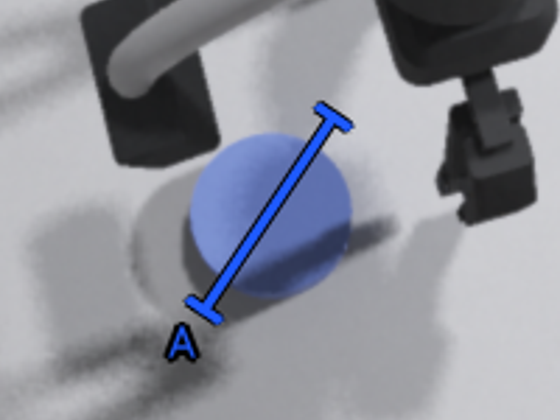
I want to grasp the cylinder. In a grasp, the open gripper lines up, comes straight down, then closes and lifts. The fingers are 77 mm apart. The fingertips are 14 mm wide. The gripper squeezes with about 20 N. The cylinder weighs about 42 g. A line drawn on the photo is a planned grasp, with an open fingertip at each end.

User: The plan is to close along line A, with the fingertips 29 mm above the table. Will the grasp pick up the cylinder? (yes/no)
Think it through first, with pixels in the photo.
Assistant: Open fingertips: (204, 310) and (333, 117)
Way in: clear.
Between the pads: nothing. They close 9 mm short of it.
Answer: no
